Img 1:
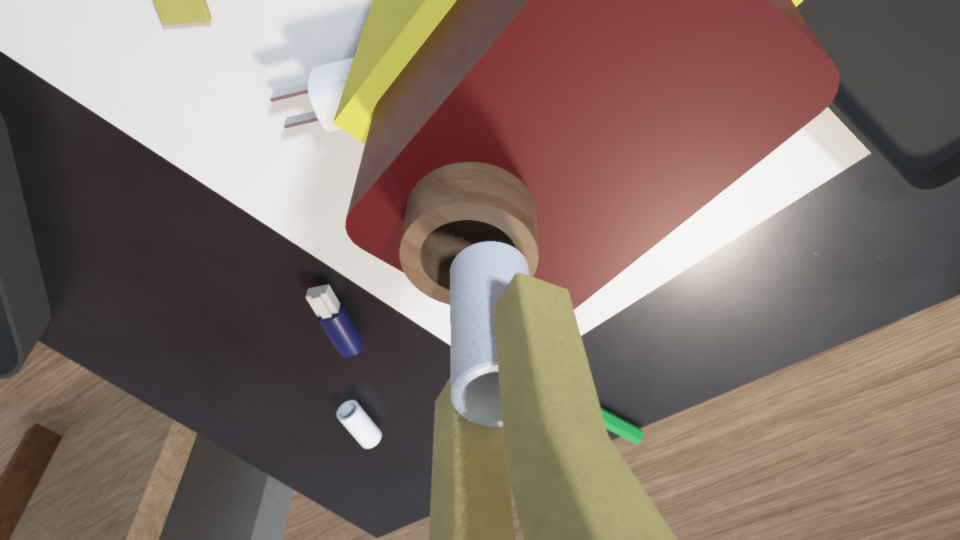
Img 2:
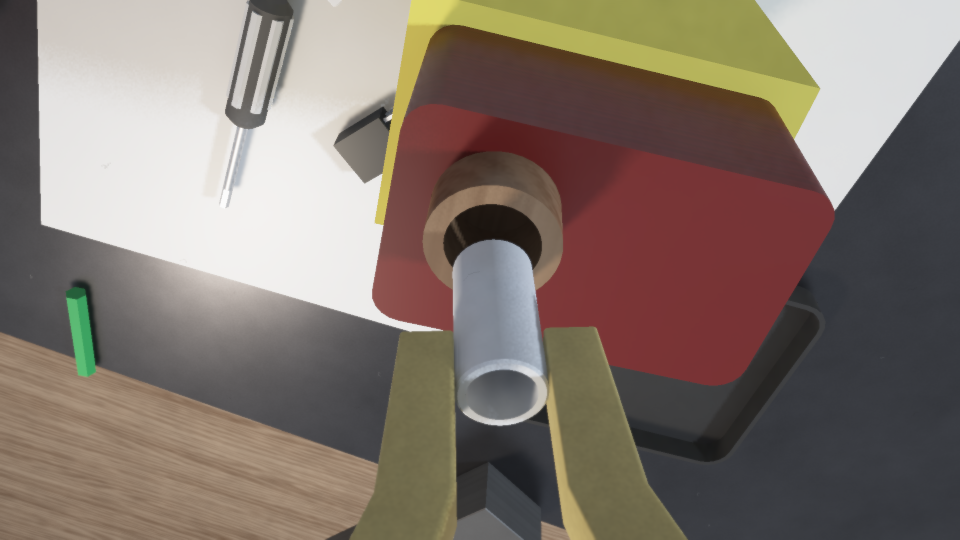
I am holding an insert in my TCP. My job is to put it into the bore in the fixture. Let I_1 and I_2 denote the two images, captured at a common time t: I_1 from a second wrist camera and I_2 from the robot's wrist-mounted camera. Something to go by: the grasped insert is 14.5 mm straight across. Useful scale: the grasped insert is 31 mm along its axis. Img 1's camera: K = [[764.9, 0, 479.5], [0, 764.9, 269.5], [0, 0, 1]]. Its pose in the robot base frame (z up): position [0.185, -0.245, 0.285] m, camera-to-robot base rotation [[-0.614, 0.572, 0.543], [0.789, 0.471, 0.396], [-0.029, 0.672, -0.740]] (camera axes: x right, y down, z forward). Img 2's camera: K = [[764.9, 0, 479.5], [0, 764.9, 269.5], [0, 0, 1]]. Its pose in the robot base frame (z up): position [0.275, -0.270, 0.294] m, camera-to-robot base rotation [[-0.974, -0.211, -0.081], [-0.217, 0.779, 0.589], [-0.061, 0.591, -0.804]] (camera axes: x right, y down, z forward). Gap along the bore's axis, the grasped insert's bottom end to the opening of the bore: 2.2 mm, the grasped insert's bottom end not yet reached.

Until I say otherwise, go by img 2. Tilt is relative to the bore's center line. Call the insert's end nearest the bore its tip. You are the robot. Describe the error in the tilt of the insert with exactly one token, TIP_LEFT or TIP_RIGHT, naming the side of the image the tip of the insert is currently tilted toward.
TIP_LEFT

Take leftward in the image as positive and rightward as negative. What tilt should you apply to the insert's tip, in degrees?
-6°

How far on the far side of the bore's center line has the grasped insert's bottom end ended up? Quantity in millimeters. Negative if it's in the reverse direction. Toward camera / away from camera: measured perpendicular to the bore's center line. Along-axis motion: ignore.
4.2

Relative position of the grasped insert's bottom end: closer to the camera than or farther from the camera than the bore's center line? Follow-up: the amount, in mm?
4.2 mm farther

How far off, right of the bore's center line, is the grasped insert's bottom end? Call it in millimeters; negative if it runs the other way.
0.3

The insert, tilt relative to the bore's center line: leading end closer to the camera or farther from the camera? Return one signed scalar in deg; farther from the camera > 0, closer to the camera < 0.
-1

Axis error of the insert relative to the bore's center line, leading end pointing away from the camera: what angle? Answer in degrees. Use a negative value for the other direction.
-1

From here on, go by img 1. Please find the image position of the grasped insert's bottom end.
(489,273)

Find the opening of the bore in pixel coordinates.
(468,258)

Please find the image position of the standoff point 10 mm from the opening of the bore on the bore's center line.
(466,296)

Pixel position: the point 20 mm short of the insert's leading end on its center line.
(494,349)

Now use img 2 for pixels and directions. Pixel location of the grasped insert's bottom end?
(492,271)

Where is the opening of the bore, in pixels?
(492,246)

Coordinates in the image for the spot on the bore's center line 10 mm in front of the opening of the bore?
(489,279)

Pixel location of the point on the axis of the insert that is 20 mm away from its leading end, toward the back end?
(498,347)

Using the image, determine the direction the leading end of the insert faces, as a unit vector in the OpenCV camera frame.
[-0.04, -0.61, 0.79]

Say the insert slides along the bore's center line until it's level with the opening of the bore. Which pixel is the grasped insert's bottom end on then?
(492,265)

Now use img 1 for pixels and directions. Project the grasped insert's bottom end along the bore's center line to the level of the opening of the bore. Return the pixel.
(489,265)

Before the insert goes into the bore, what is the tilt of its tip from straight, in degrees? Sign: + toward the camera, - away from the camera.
-5°
